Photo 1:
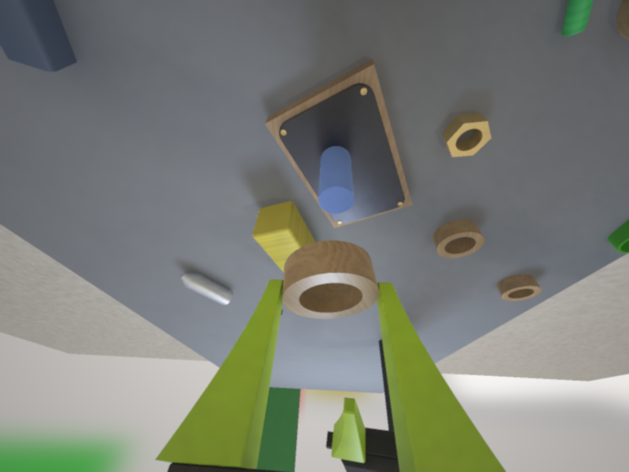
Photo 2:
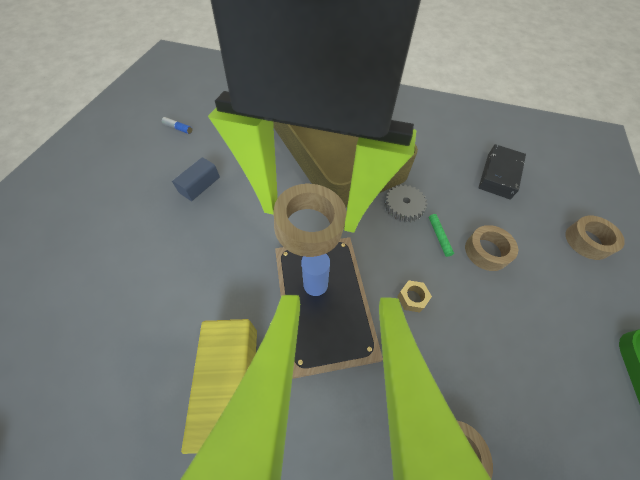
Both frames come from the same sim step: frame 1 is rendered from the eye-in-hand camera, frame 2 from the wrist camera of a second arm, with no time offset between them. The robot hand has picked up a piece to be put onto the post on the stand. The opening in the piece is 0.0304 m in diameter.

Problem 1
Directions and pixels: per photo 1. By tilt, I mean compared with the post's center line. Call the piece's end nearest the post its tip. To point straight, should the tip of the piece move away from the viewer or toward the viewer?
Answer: toward
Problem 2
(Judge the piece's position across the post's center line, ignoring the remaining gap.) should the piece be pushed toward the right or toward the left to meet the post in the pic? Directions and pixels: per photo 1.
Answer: toward the right
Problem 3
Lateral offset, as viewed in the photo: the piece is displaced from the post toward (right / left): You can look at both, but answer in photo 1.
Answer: Left
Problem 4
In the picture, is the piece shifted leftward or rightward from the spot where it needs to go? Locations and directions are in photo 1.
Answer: It's shifted leftward.
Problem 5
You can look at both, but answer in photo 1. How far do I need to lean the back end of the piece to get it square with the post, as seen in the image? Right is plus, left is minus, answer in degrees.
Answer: -5.2°
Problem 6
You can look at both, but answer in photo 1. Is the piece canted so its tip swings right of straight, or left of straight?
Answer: Left
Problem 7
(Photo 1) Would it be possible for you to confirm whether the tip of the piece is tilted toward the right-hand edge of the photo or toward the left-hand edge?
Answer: It is tilted toward the left-hand edge.
